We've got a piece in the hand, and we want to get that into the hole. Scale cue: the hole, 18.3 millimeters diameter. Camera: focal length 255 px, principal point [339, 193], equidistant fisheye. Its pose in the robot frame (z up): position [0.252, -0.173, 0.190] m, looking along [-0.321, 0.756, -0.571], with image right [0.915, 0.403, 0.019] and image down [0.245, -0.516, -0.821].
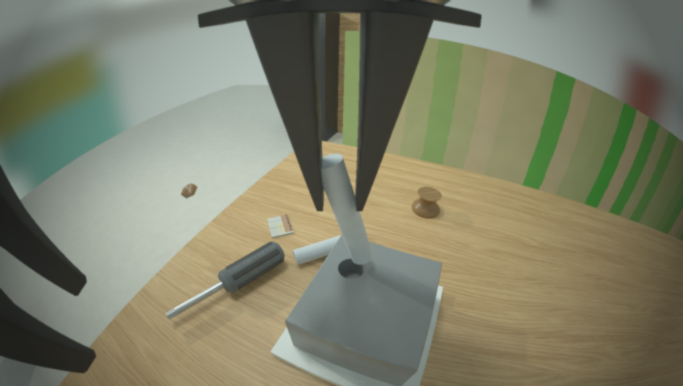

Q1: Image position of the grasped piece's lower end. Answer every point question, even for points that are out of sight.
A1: [362, 256]

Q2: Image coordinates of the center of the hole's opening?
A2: [351, 268]

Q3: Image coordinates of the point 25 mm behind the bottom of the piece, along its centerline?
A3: [353, 230]

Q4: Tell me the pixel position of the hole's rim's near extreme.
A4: [349, 279]

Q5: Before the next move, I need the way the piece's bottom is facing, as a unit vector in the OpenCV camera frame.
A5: [0.28, 0.79, 0.55]

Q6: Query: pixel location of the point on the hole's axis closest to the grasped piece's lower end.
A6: [351, 260]

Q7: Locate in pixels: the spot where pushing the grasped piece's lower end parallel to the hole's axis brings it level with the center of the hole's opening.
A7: [361, 264]

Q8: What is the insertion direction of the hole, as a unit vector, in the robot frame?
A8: [0.00, 0.00, -1.00]

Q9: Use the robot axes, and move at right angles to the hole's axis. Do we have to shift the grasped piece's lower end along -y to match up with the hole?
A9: yes

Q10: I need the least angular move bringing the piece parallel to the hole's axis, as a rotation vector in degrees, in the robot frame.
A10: [-7, 16, 0]

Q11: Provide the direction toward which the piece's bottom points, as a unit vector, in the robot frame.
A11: [0.27, 0.12, -0.96]

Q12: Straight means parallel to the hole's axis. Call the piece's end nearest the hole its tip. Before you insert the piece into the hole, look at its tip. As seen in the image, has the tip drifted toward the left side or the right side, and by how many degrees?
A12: The right side, 17 degrees

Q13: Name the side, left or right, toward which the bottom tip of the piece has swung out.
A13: right

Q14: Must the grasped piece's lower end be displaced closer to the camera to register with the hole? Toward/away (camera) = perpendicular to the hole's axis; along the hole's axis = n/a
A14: yes

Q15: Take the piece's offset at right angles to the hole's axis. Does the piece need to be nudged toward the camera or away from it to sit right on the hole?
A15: Toward it

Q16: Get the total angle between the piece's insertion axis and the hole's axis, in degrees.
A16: 17
